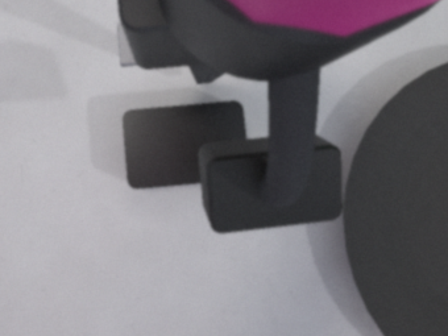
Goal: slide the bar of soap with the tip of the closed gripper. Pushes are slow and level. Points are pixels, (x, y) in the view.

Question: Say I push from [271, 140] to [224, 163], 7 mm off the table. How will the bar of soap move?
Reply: It slides, and turns clockwise by about 15° (seen from above).
